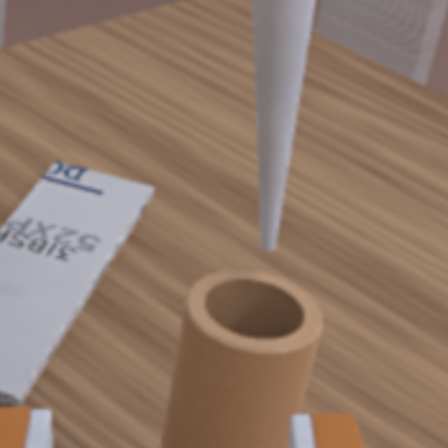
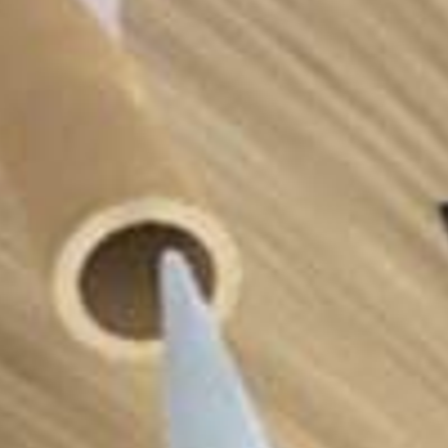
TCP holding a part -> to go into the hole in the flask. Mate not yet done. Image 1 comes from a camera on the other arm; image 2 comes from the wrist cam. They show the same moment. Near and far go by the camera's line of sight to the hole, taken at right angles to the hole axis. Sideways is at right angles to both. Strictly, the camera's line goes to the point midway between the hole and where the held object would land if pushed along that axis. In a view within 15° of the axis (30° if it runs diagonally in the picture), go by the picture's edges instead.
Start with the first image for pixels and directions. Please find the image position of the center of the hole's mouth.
(254, 308)
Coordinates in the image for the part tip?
(268, 247)
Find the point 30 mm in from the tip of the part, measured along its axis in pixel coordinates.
(279, 68)
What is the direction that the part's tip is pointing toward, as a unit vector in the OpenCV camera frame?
[-0.01, 0.80, 0.59]
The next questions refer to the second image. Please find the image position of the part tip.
(171, 259)
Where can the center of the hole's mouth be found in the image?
(147, 282)
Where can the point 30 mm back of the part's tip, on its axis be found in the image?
(203, 392)
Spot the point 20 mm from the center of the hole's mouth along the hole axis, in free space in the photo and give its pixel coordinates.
(189, 363)
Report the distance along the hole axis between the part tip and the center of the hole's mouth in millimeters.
7.4 mm
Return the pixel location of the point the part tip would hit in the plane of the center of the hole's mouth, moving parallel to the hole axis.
(156, 232)
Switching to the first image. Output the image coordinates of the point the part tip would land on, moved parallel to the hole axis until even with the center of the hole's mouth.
(259, 286)
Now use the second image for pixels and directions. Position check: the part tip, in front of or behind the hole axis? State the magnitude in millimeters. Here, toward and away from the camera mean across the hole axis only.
In front, 5.3 mm
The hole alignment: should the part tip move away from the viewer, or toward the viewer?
Away
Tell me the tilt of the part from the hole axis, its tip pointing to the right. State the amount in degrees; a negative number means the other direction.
7
